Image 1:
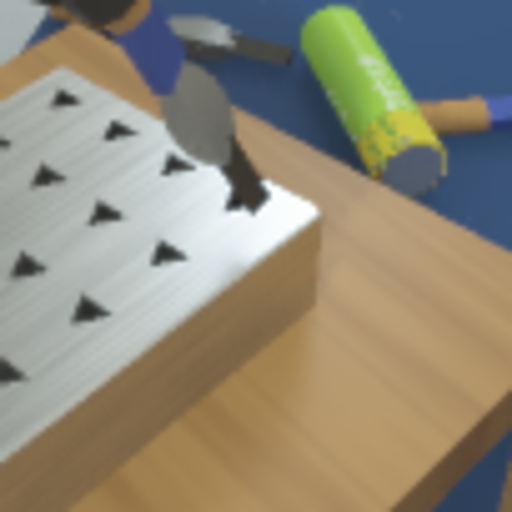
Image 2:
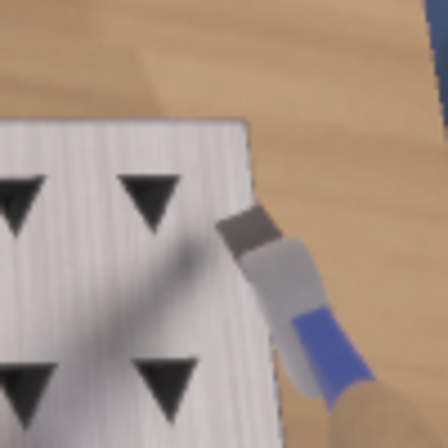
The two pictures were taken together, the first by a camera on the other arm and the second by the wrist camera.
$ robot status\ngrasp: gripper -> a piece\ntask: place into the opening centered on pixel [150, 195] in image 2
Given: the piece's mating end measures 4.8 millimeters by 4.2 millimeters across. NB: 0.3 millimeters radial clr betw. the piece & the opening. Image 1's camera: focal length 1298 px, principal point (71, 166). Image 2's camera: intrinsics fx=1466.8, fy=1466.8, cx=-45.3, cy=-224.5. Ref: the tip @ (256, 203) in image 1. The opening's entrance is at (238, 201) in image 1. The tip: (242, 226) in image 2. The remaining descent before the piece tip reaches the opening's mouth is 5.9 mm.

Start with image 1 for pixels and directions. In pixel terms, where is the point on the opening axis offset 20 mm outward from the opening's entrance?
(241, 100)

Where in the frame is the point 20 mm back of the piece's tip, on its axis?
(203, 123)

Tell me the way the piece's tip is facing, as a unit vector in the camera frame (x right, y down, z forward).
[0.47, 0.58, 0.66]

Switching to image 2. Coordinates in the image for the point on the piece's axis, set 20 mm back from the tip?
(292, 304)

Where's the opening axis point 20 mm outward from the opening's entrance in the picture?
(222, 161)

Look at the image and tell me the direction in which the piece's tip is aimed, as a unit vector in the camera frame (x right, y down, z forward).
[0.00, 0.00, 1.00]

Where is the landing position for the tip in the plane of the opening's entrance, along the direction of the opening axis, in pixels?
(220, 234)

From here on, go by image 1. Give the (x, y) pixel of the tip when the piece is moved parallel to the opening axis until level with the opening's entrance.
(255, 232)

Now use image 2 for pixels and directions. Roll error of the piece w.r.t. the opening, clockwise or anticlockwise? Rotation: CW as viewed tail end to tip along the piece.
Anticlockwise

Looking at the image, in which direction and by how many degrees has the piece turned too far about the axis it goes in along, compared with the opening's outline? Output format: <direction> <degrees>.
counterclockwise 22.8

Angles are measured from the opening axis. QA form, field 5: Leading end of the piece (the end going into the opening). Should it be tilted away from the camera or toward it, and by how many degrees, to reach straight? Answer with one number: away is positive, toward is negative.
-18.8°

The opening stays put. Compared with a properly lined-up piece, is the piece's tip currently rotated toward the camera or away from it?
The tip is rotated 18.8° away from the camera.

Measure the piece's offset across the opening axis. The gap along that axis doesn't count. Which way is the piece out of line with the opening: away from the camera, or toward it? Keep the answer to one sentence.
It is out of line away from the camera.

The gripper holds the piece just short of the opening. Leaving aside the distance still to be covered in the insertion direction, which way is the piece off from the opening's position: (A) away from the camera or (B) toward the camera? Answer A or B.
A

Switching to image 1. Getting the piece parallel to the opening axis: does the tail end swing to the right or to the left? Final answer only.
Right

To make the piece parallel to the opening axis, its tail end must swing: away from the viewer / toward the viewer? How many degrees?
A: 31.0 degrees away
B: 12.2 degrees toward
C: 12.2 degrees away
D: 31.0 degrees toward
C

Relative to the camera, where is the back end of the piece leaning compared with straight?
Toward the camera

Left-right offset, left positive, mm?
-2.8 mm

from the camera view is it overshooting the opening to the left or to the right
to the right
